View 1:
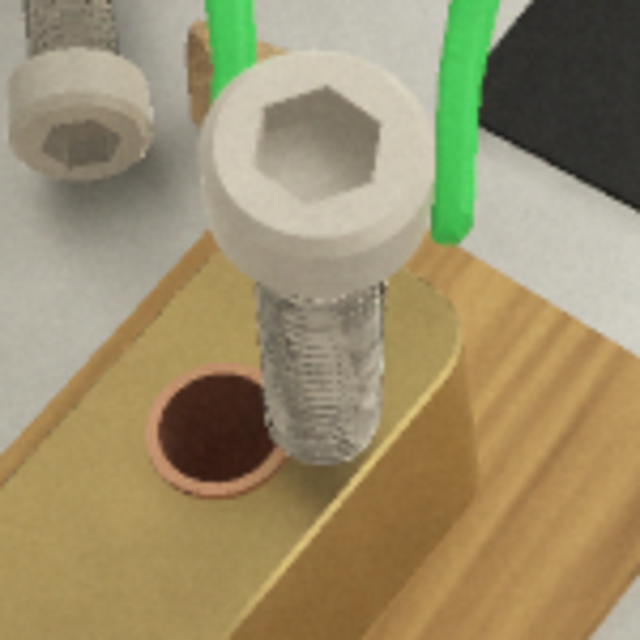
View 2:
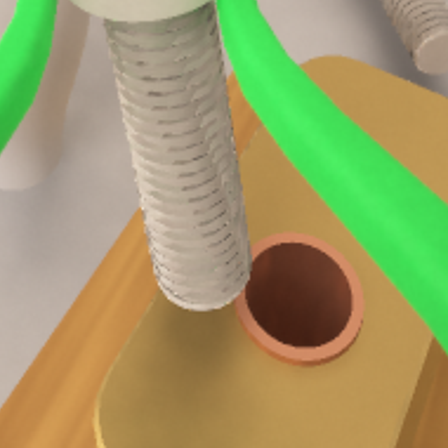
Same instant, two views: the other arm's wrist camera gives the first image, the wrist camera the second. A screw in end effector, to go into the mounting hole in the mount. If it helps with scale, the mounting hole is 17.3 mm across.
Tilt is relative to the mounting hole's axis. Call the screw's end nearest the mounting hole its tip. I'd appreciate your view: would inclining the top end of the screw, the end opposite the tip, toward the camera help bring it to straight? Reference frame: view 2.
Yes
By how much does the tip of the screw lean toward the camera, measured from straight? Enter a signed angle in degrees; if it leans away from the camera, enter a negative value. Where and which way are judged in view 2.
3°
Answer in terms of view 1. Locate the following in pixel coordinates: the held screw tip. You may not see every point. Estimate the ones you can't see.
(322, 414)
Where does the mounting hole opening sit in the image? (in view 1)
(219, 427)
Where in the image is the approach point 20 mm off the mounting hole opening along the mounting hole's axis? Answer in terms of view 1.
(193, 357)
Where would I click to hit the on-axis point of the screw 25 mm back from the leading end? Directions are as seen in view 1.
(321, 336)
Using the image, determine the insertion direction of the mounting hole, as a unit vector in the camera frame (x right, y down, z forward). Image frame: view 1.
[0.05, 0.41, 0.91]
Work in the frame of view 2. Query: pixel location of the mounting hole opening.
(298, 292)
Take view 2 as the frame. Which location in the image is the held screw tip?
(203, 266)
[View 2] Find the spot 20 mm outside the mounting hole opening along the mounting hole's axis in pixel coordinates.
(306, 213)
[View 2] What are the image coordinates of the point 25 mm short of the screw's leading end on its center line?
(183, 152)
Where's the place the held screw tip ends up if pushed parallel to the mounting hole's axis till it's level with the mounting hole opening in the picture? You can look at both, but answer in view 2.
(202, 290)
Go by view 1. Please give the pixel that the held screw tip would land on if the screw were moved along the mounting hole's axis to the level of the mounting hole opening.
(328, 436)
